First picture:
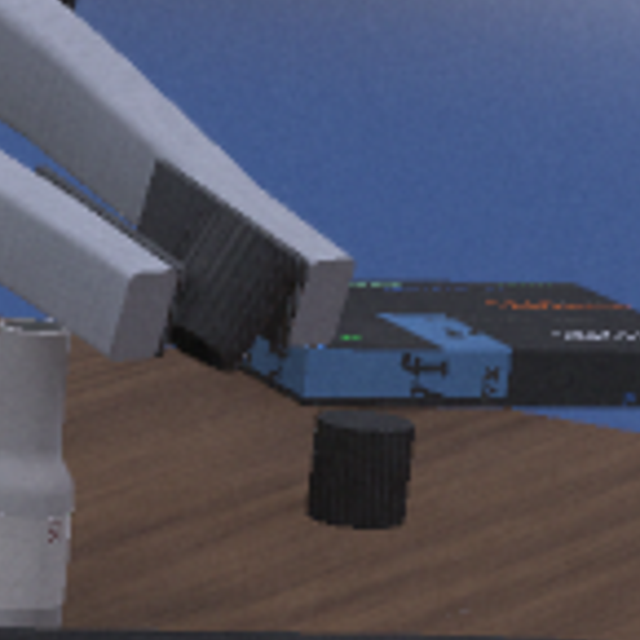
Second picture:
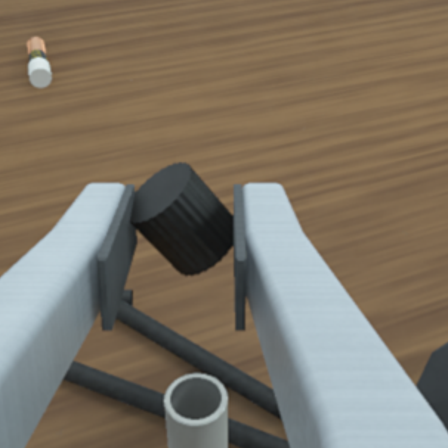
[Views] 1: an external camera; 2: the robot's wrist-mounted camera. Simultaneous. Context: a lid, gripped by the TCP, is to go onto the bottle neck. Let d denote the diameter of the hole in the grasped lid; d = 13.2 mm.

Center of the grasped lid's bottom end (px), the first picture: (185, 341)
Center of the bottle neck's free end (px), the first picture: (34, 325)
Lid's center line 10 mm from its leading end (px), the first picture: (220, 284)
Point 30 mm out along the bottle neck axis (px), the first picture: (51, 133)
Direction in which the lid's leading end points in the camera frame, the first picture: [-0.53, 0.84, -0.07]
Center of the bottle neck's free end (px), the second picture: (195, 397)
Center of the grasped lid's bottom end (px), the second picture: (207, 245)
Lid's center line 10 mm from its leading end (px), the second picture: (179, 215)
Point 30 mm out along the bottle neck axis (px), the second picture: (190, 275)
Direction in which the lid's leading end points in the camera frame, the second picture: [0.57, 0.68, 0.47]
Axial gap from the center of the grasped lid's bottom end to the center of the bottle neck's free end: 5 mm
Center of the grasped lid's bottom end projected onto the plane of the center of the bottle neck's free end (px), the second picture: (207, 262)
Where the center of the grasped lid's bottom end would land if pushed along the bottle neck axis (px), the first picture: (182, 375)
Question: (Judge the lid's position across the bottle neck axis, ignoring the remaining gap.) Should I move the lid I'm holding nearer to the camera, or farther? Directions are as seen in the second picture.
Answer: I should move it nearer.
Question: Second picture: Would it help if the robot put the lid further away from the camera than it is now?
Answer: No
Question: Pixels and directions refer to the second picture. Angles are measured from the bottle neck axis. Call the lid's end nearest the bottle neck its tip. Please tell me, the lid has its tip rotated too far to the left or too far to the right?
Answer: Too far to the right.
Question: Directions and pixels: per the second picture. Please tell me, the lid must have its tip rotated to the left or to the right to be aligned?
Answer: To the left.
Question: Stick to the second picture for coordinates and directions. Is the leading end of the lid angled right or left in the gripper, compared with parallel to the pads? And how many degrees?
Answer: 34.9 degrees right
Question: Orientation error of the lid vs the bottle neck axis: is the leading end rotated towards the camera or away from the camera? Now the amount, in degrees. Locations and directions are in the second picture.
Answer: 2.6 degrees towards
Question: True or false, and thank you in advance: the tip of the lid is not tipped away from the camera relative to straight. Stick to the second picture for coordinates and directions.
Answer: True
